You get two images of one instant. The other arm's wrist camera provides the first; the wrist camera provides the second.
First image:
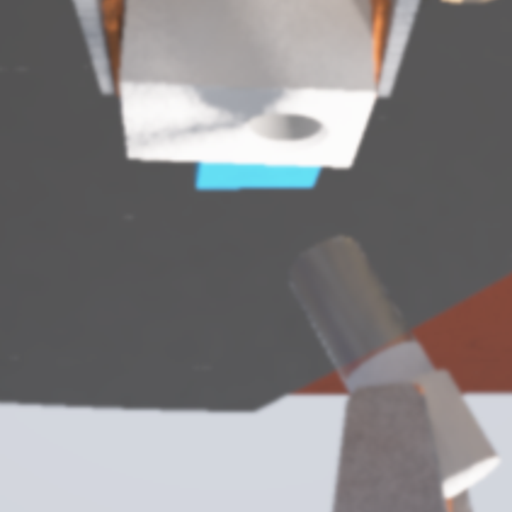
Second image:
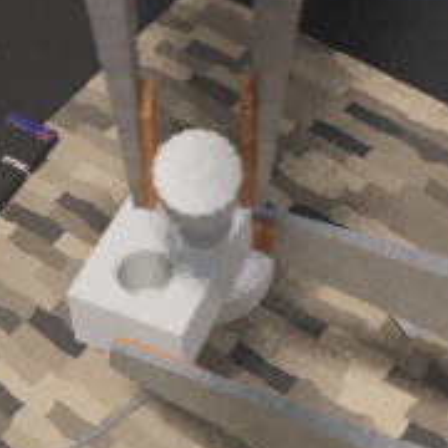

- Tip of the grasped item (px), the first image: [320, 258]
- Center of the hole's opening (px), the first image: [285, 132]
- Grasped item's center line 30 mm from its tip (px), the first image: [423, 435]
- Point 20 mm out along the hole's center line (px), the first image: [285, 243]
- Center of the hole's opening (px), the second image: [144, 268]
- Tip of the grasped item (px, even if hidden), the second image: [203, 221]
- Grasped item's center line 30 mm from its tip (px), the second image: [199, 184]
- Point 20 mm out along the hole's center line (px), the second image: [139, 210]
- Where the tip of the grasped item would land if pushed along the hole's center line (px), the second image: [205, 303]
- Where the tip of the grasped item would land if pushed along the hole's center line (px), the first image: [318, 87]
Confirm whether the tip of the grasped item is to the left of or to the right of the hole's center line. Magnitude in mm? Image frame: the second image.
Right, 13 mm
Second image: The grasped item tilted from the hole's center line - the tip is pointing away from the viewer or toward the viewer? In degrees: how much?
Away, 28 deg
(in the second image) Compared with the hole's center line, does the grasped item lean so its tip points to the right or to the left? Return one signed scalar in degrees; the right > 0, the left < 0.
2
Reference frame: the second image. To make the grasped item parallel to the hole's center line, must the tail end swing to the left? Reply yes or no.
No
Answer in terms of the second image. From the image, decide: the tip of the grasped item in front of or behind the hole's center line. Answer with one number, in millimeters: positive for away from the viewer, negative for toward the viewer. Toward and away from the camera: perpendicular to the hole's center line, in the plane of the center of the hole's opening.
-11
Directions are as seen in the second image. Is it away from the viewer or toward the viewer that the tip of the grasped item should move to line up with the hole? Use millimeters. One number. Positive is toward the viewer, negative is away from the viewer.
-11
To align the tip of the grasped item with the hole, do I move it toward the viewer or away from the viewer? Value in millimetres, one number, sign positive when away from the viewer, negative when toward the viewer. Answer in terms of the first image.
16
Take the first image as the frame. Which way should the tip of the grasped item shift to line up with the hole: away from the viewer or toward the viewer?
Away
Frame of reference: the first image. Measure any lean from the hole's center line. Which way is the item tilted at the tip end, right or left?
Left
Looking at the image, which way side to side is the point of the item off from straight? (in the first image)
Left
